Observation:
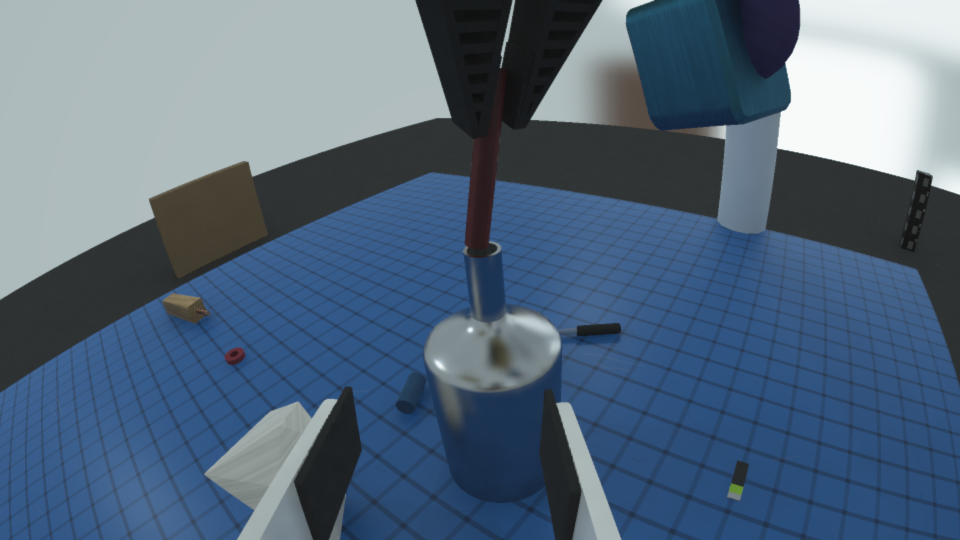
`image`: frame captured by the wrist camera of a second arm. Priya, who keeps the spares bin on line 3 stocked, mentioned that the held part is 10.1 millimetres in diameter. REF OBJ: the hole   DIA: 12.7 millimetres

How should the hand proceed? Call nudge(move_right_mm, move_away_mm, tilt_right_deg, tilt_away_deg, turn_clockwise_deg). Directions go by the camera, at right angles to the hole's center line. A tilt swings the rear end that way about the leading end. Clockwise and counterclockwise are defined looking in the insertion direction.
nudge(2.1, -3.2, -11, 0, 0)

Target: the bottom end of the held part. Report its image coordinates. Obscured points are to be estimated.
x=476, y=244

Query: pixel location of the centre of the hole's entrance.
x=482, y=249

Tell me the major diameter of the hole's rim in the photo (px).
31 px

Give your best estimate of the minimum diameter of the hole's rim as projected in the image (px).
13 px

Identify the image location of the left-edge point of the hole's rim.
x=466, y=250

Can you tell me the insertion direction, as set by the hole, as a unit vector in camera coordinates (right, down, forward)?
[0.09, 0.88, 0.47]

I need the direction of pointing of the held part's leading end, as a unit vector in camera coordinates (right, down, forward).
[-0.09, 0.88, 0.46]

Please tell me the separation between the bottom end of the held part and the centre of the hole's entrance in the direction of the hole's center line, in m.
0.0011 m

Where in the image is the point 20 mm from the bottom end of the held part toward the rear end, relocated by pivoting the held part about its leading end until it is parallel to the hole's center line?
x=471, y=198

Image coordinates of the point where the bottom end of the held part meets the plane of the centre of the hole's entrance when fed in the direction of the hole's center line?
x=476, y=246
